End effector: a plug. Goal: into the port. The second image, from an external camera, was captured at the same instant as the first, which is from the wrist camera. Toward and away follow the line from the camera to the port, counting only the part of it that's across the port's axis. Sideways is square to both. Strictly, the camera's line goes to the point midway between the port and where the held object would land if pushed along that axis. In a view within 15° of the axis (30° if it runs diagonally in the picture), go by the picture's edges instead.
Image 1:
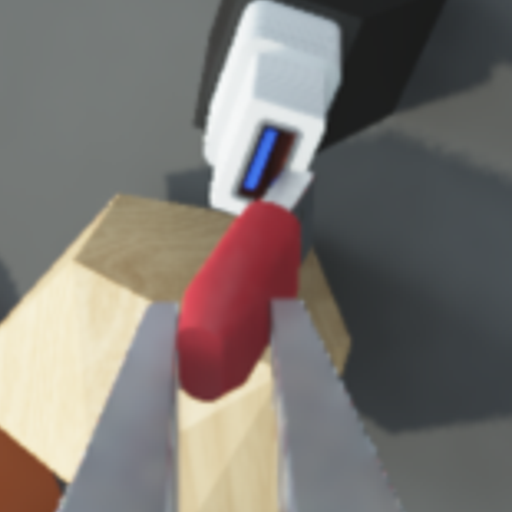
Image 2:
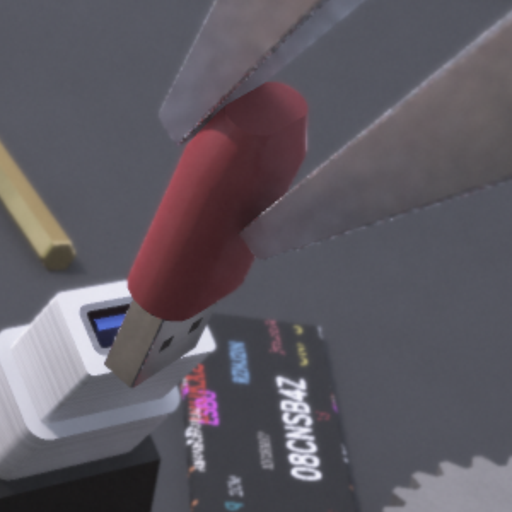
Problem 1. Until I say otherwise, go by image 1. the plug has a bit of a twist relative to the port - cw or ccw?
ccw

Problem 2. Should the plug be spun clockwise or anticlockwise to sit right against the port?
clockwise

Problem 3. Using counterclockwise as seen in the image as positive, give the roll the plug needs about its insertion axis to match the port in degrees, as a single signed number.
-18

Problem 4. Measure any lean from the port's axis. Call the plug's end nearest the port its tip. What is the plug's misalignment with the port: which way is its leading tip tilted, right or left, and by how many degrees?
Right, 16 degrees

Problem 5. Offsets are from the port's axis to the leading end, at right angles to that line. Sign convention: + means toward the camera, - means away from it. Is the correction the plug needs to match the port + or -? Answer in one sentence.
The correction is +.

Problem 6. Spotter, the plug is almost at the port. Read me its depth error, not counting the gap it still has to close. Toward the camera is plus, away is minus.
-4 mm

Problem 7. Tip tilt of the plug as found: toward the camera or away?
As found, the tip is tilted 4° away from the camera.

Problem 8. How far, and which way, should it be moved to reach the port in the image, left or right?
5 mm left
